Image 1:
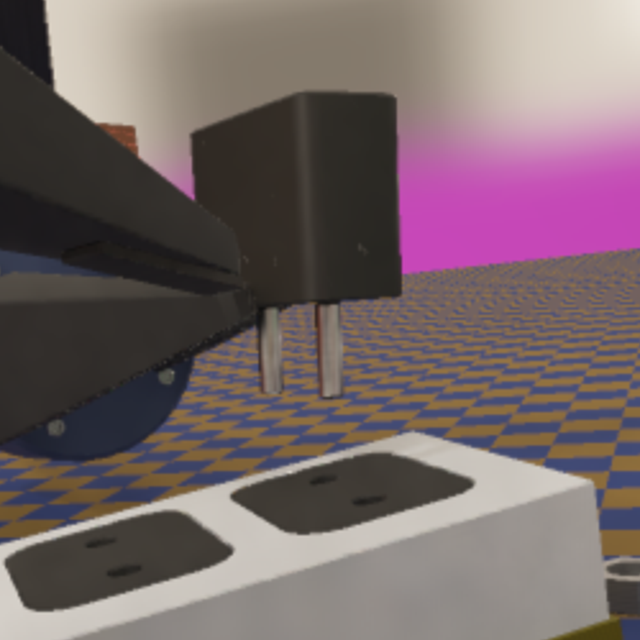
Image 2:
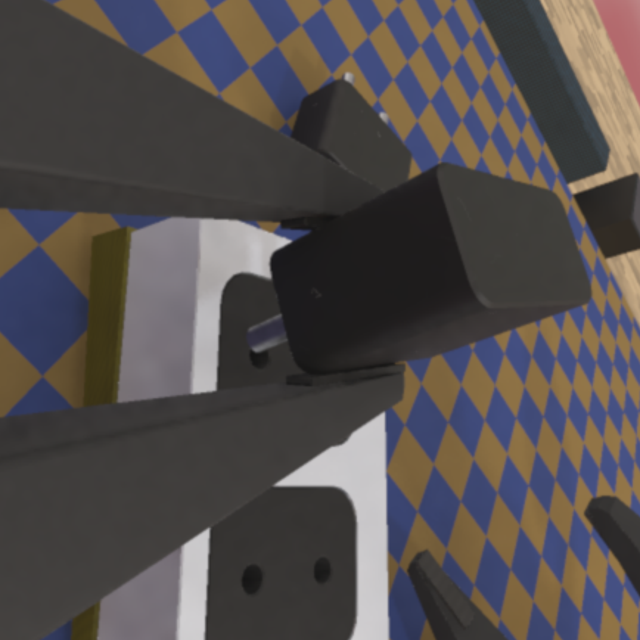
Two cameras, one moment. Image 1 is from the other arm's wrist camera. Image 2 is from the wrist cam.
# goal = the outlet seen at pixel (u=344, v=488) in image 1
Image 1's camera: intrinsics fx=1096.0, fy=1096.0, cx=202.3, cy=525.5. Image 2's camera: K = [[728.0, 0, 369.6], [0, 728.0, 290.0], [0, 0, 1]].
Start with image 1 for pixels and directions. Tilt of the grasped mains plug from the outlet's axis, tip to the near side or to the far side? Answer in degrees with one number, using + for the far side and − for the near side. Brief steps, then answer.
If it were straight, the grasped mains plug would be seen about 80° from end-on
It's seen about 85° from end-on
Its rear end leans 85 - 80 = 5° to the far side, so its tip points to the near side
=> -5
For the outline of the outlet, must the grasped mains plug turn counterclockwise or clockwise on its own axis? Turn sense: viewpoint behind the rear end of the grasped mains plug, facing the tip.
clockwise
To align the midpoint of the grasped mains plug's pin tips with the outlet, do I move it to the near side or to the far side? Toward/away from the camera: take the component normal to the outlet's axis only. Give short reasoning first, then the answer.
Image 1: tip at (300, 395), outlet at (344, 488)
Image 2: tip at (293, 337), outlet at (294, 362)
Let g be the gap along the axis, d the offset away from image 1's camera, and s the offset to the right in image 1
s ≈ -4.6 mm
In image 1 it looks 17.5 mm out along the axis: 0.96 g + 0.26 d = 17.5
In image 2 it looks 0.5 mm out along the axis: 0.73 g - 0.56 d + 0.38 s = 0.5
Solving: g = 14.3 mm, d = 14.6 mm
=> near side
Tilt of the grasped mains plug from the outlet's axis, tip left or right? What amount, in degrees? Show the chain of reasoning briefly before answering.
Tip at (300, 395)
30 mm back along its center line: (291, 220)
If it were straight, that would be at (269, 223)
The difference has a component of 22.9 px right
At about 5.92 px/mm, that's 22.9 / 5.92 = 3.9 mm
Its rear end leans asin(3.9 / 30) = 7° that way, so its tip points left
=> 7 deg left
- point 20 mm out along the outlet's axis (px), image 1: (324, 371)
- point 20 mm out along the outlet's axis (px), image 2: (371, 350)
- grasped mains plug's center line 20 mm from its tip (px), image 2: (379, 301)
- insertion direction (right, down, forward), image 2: [-0.79, 0.17, 0.59]
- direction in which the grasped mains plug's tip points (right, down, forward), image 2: [-0.75, 0.33, 0.57]
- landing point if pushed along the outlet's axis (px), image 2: (238, 347)
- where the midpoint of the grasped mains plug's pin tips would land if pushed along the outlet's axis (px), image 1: (314, 472)
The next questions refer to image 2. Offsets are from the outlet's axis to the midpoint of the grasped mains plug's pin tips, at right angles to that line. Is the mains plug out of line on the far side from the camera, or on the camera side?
On the camera side, 14.5 mm.
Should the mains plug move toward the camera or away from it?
away
